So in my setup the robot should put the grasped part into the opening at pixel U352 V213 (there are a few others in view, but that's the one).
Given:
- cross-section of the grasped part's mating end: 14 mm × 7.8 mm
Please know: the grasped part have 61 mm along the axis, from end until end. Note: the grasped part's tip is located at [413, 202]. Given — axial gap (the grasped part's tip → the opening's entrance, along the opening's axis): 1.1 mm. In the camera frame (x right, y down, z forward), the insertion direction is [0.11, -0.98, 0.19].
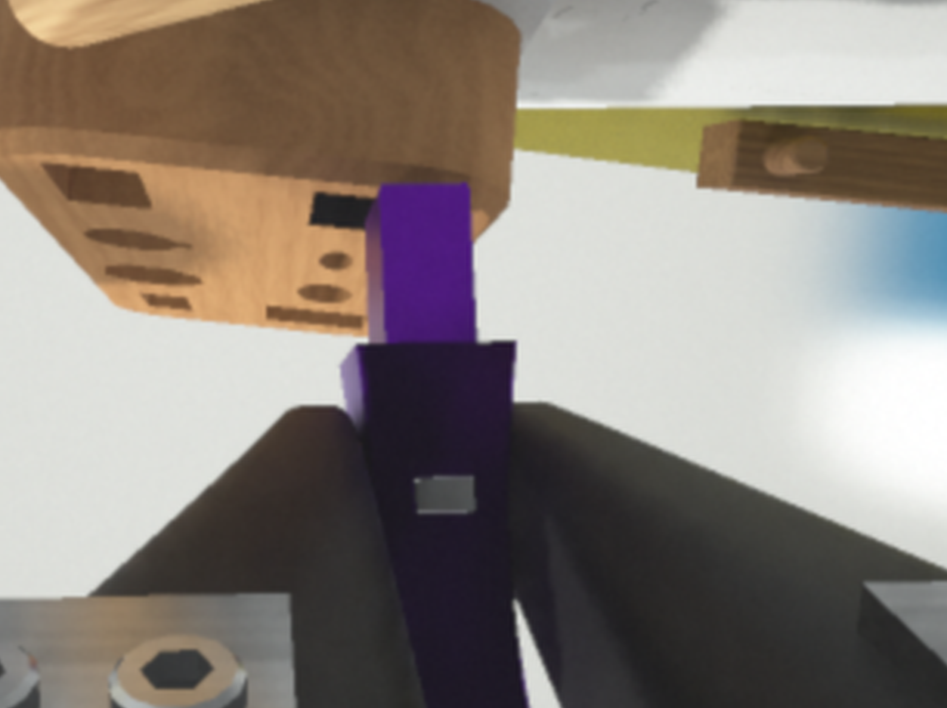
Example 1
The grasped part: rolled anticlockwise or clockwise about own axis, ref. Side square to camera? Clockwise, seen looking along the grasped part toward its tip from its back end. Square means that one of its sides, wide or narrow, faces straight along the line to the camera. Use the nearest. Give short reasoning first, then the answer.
Across its tip, its midline runs from [373, 202] to [453, 201]
Square to the camera, that would run from [373, 204] to [453, 200]
So it's rolled about 8° clockwise
Answer: clockwise
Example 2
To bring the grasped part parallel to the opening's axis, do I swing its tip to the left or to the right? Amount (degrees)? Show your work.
Tip at [413, 202]
30 mm back along its center line: [427, 536]
If it were straight, that would be at [385, 534]
The difference has a component of 42.6 px to the right
At about 11.59 px/mm, that's 42.6 / 11.59 = 3.7 mm
Its back end leans asin(3.7 / 30) = 7° that way, so its tip points to the left
Answer: right, 7°
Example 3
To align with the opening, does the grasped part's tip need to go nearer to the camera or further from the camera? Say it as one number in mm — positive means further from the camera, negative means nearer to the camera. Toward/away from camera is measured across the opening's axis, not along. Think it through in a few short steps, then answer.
Tip at [413, 202], opening at [352, 213]
Gap along the axis ≈ 1.1 mm
Pushed straight in, it lands at [414, 191]
Its miss has a component of 27.4 px nearer to the camera
Scale that way ≈ 2.56 px/mm
Offset = 27.4 / 2.56 = 10.7 mm
Answer: 10.7
